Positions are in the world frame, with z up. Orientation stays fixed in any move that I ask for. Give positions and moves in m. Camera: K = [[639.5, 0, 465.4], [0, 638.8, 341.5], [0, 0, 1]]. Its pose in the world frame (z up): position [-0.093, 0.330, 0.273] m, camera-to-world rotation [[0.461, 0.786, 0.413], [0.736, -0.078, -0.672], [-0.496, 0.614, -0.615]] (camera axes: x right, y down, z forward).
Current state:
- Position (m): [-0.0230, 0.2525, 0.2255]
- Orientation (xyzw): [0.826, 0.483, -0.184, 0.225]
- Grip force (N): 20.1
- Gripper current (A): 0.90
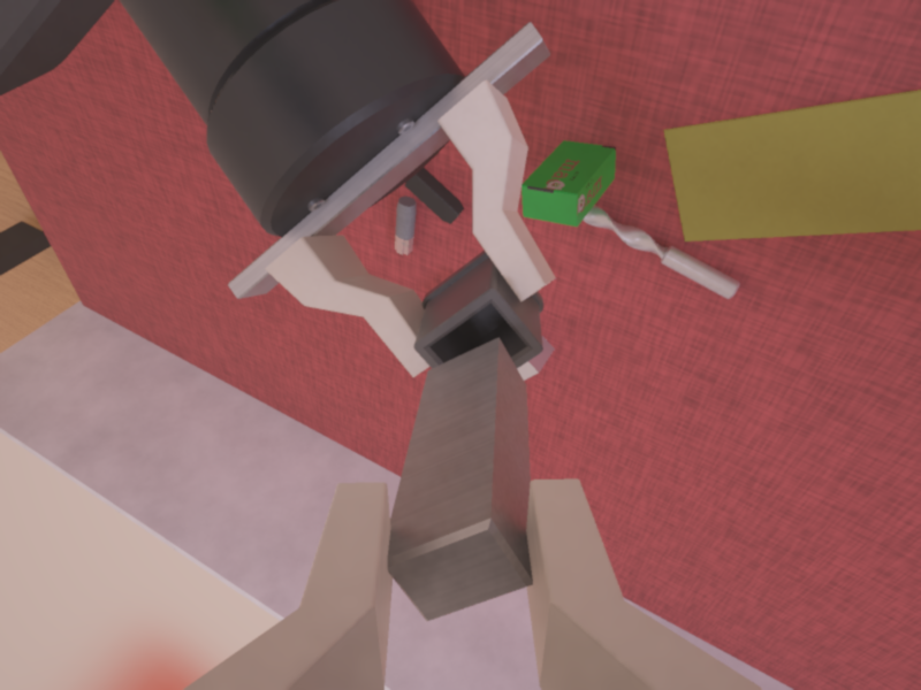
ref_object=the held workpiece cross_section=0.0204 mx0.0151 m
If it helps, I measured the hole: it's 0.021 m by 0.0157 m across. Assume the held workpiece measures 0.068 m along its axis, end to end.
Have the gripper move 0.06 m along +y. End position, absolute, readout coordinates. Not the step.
[-0.0230, 0.3125, 0.2255]
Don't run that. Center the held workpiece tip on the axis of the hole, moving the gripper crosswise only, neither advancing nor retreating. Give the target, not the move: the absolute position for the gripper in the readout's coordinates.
[-0.0264, 0.2536, 0.2246]
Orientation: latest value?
[0.826, 0.483, -0.184, 0.225]
